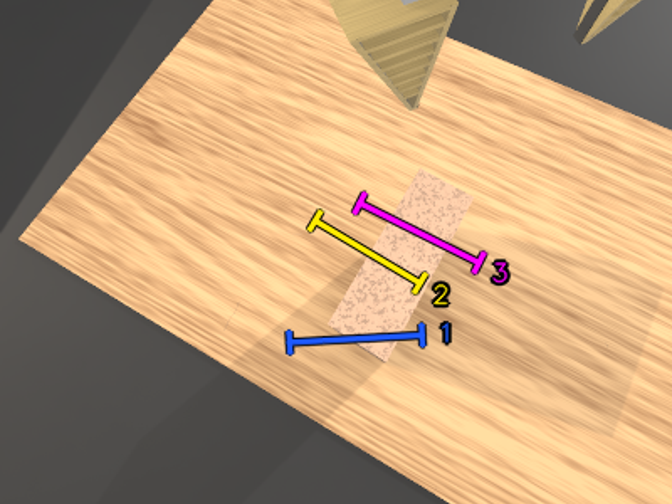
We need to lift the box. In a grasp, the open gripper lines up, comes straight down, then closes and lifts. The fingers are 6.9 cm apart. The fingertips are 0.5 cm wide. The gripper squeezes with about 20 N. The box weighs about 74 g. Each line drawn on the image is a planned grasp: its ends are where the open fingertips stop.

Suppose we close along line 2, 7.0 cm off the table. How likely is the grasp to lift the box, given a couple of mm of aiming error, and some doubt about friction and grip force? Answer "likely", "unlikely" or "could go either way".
unlikely
